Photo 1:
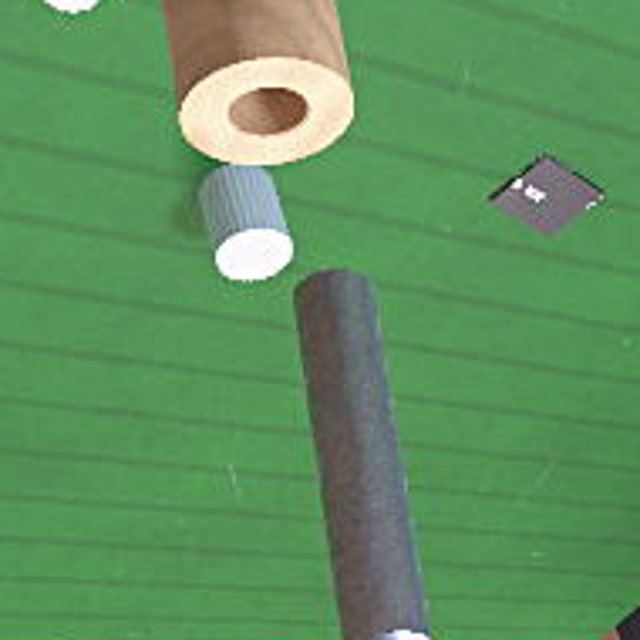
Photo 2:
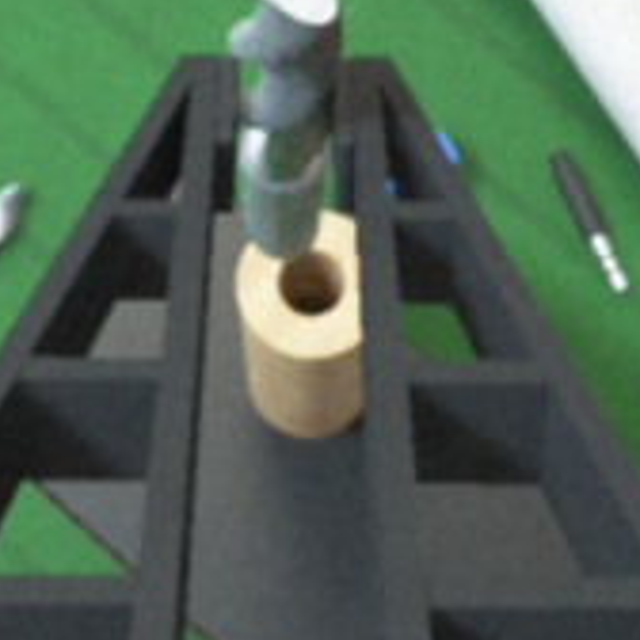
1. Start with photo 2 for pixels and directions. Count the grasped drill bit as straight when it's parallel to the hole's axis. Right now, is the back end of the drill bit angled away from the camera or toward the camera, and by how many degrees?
Toward the camera, 7 degrees
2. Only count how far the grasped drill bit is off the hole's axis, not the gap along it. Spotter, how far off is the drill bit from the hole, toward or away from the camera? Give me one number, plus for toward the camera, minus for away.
-1.0 mm
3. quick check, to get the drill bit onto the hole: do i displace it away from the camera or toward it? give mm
toward the camera, 1.0 mm
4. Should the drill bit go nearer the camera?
Yes
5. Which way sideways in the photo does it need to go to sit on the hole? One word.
right
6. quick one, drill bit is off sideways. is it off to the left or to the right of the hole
to the left
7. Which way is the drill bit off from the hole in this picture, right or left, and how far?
Left, 3.6 mm
